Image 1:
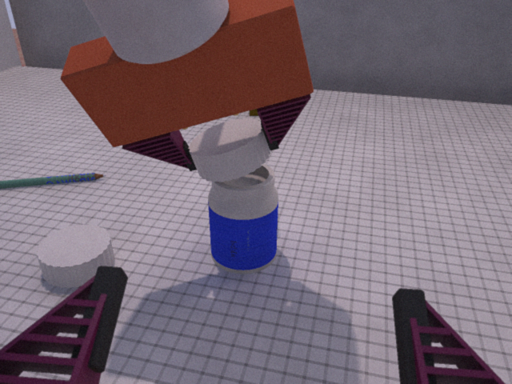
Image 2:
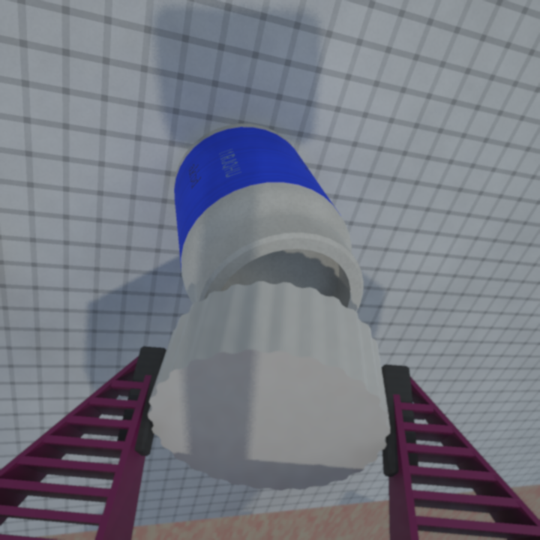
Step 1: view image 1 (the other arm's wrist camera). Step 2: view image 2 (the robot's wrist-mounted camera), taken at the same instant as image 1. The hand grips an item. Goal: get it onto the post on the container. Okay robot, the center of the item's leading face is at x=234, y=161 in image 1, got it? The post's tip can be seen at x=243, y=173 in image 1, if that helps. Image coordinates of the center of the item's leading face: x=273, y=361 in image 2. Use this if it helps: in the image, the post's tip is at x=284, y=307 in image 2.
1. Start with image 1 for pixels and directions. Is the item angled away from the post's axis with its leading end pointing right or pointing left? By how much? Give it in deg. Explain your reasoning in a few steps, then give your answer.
Leading end at x=234, y=161
20 mm back along its center line: x=225, y=137
If it were straight, that would be at x=233, y=135
The difference has a component of 8.1 px left
At about 1.4 px/mm, that's 8.1 / 1.4 = 5.8 mm
Its rear end leans asin(5.8 / 20) = 17° that way, so its leading end points right
So: 17° right

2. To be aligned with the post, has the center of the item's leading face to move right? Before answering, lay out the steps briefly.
Leading end at x=234, y=161, post at x=243, y=173
Gap along the axis ≈ 13.8 mm
Pushed straight on, it lands at x=234, y=177
Its miss has a component of 8.4 px left
Scale that way ≈ 1.32 px/mm
Offset = 8.4 / 1.32 = 6.4 mm
So: yes

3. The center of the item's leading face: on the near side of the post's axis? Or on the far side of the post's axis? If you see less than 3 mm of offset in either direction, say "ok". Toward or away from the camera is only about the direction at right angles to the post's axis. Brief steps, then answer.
Image 1: leading end at x=234, y=161, post at x=243, y=173
Image 2: leading end at x=273, y=361, post at x=284, y=307
Let g be the gap along the axis, d the offset away from image 1's camera, and s the offset to the right in image 1
s ≈ -6.4 mm
In image 1 it looks 9.3 mm out along the axis: 0.88 g + 0.47 d + 0.01 s = 9.3
In image 2 it looks 12.5 mm out along the axis: 0.69 g - 0.7 d + 0.17 s = 12.5
Solving: g = 13.8 mm, d = -5.8 mm
So: near side

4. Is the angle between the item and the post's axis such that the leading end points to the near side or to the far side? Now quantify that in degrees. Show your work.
Leading end at x=234, y=161
20 mm back along its center line: x=225, y=137
If it were straight, that would be at x=233, y=135
The difference has a component of 0.1 px to the near side
At about 0.56 px/mm, that's 0.1 / 0.56 = 0.2 mm
Its rear end leans asin(0.2 / 20) = 1° that way, so its leading end points to the far side
So: 1° to the far side
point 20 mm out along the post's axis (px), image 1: x=242, y=149
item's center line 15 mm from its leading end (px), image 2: x=269, y=409
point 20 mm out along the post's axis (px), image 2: x=303, y=359
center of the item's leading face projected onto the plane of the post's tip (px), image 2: x=263, y=325

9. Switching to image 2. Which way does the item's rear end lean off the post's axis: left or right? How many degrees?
16° left
